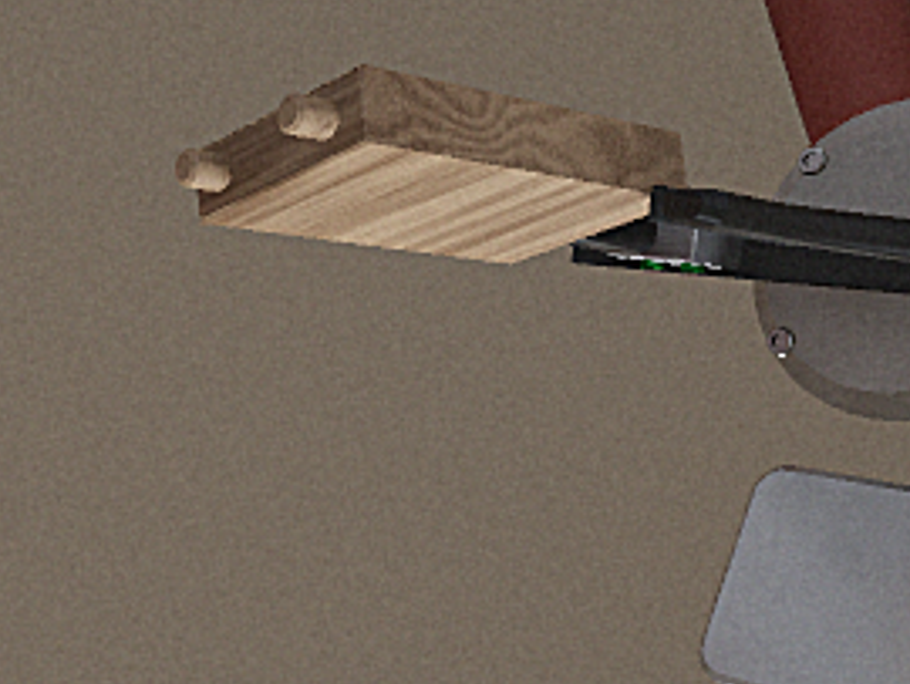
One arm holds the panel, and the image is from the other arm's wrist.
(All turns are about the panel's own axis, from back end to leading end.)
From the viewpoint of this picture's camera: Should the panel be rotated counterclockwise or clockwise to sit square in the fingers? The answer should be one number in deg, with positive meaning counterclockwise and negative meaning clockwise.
-20
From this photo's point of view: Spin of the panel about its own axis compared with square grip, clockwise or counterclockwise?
Counterclockwise
